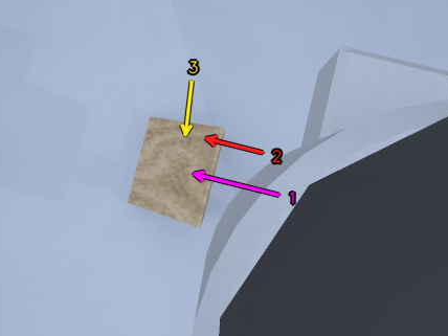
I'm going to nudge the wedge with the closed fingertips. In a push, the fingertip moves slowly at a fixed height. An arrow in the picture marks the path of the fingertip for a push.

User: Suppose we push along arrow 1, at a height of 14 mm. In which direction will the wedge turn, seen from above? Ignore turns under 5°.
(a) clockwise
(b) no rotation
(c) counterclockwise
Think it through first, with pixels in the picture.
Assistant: The push goes from [278, 194] to [194, 174].
In the picture, it goes mostly left.
The center of mass is at [185, 170].
The push's line passes through the center of mass.
Pushing left, through the center of mass, slides it with almost no turn.
Answer: b
